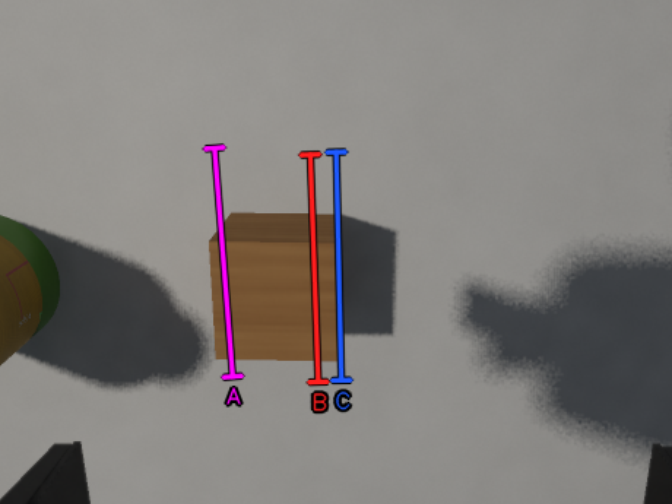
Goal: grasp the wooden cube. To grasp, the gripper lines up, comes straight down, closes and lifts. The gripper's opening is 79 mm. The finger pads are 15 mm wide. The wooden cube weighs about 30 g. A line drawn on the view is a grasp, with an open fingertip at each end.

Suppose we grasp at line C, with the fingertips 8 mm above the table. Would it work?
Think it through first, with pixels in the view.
Open fingertips: (336, 152) and (341, 380)
Way in: clear.
The fingers overlap it by 29 mm from their tips.
Width at the pads: 36 mm
Once gripped, the pads press on it head-on.
Weight: about 30 g
Center of mass: (281, 283), 17 mm horizontally from the middle of where it's gripped
The pads can hold that.
Answer: Yes.
